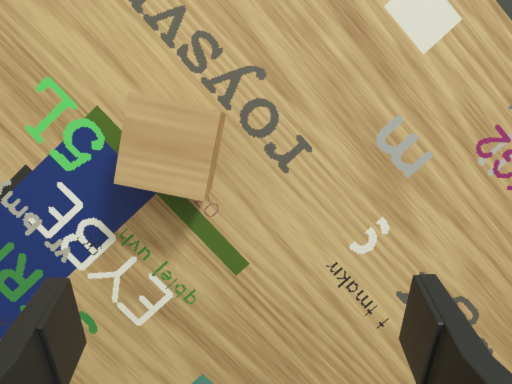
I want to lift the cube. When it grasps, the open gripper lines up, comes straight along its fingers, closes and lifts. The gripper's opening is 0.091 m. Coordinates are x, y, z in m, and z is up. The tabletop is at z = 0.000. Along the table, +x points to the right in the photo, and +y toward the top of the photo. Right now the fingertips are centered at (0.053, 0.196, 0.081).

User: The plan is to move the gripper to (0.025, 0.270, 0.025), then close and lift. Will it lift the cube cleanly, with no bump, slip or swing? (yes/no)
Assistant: no

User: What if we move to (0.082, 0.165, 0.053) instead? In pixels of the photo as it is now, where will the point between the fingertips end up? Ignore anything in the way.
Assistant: (325, 357)

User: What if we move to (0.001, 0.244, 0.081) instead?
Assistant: (42, 135)

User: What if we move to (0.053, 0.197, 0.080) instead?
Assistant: (242, 303)

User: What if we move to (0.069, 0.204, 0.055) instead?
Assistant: (291, 252)

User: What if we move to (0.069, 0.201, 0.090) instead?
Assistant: (303, 304)
